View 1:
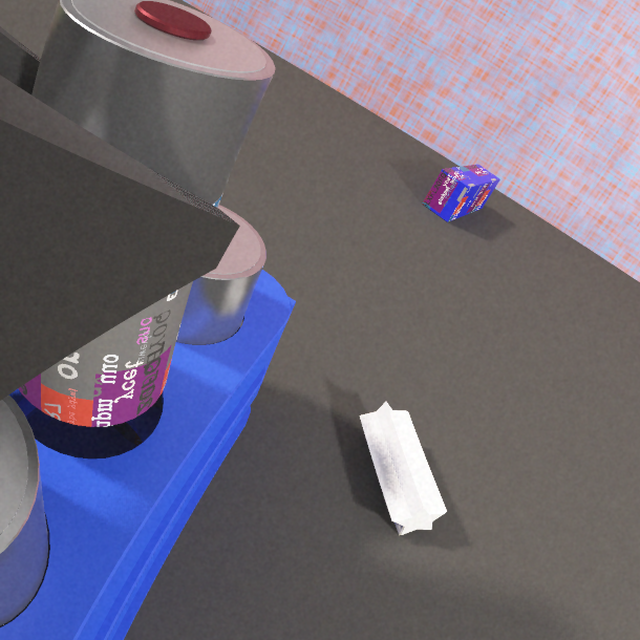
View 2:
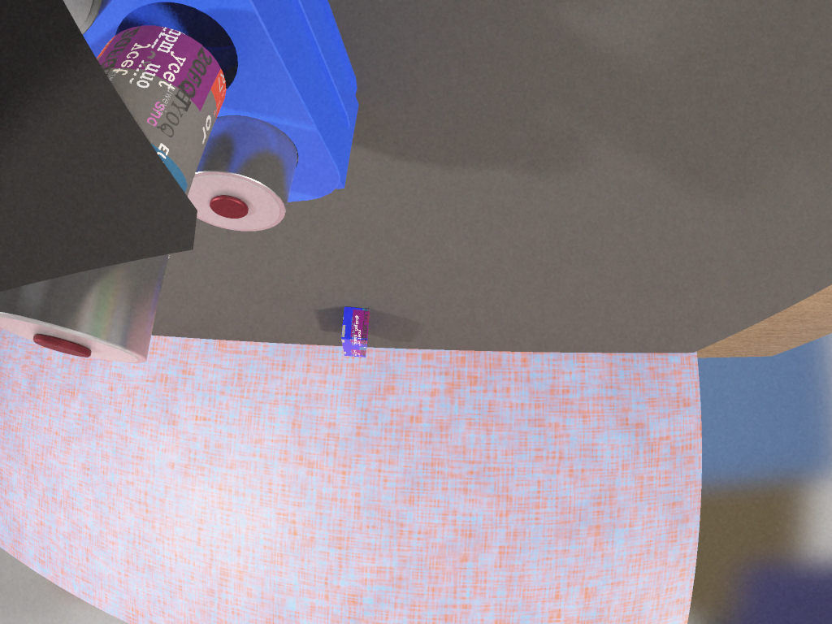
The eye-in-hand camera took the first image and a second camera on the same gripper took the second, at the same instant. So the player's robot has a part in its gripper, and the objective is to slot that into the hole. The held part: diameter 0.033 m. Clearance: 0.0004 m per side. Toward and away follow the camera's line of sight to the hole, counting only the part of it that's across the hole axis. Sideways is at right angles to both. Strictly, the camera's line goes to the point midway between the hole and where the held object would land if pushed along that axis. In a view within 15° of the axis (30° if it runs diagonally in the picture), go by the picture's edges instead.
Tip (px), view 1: (87,355)
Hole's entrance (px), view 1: (85,386)
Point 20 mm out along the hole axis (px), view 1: (94,307)
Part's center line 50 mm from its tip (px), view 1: (143,97)
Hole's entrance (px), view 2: (173,57)
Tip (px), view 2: (161,79)
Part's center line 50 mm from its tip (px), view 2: (77,282)
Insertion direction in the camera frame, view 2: [0.05, -0.95, 0.30]
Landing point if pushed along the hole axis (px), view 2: (174,56)
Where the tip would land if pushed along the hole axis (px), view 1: (84,385)

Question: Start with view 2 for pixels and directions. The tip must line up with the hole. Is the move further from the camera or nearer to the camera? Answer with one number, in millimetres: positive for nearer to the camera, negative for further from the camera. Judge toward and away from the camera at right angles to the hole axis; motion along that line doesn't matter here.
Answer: -0.2
